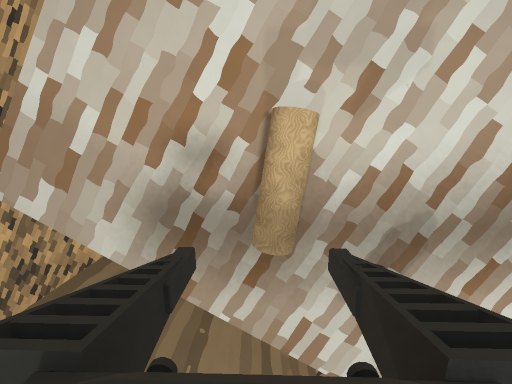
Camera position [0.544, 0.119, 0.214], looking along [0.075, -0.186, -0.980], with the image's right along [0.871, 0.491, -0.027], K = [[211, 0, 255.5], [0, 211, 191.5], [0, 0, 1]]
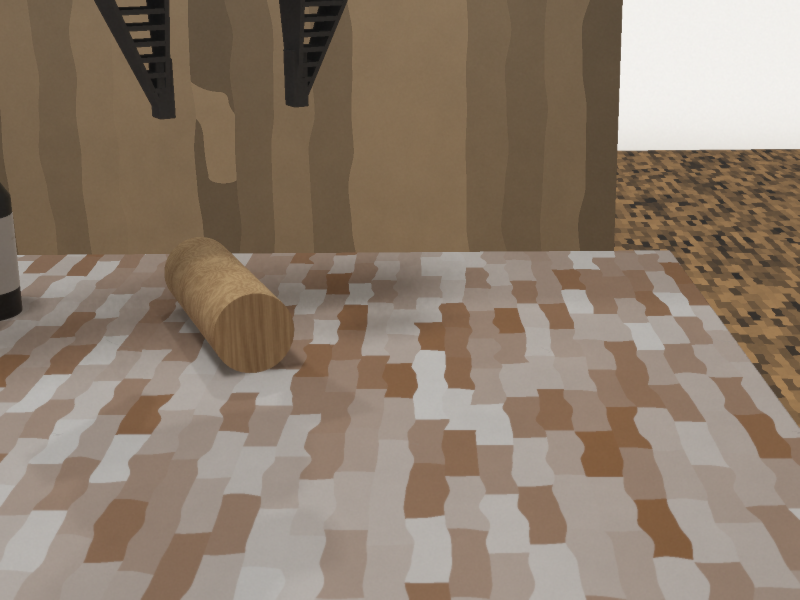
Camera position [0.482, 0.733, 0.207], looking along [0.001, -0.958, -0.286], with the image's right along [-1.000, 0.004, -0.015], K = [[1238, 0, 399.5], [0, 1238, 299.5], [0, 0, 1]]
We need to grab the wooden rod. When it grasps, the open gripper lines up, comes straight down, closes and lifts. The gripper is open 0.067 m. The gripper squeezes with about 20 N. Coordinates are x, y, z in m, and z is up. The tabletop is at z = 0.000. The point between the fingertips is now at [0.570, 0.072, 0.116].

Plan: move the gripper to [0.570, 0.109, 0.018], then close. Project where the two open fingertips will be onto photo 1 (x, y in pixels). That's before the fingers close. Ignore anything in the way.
[244, 173] and [317, 173]

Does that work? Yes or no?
Yes
